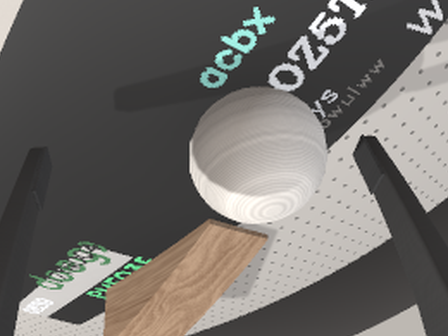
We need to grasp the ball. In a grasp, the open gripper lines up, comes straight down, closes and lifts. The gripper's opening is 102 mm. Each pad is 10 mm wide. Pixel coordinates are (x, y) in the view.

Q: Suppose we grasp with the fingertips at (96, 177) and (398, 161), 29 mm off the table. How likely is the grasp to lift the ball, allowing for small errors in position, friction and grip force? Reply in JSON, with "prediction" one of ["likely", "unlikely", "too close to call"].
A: {"prediction": "too close to call"}
